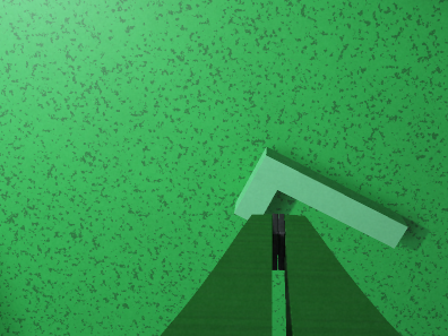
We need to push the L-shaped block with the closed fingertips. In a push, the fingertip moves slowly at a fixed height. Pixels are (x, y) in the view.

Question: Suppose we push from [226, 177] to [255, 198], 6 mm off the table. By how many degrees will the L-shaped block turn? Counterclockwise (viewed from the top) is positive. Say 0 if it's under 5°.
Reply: 12
